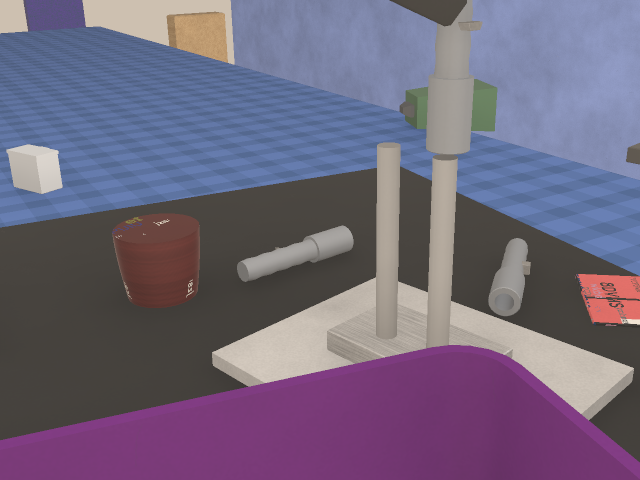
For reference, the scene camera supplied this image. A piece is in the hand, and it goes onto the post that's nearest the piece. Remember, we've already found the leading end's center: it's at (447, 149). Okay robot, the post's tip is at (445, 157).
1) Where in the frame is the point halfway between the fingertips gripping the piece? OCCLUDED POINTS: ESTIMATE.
(459, 12)
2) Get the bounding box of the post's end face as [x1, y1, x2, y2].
[432, 154, 457, 160]
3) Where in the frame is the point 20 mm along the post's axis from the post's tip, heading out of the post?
(448, 84)
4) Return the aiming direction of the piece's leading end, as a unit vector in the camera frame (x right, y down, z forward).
[0.01, 0.93, 0.36]
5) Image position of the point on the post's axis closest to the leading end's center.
(445, 150)
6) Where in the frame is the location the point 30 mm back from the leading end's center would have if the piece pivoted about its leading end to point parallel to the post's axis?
(452, 38)
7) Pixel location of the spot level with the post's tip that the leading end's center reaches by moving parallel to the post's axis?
(447, 156)
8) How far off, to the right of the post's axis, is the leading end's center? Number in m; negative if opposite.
0.001
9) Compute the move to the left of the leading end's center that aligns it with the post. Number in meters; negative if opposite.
0.001
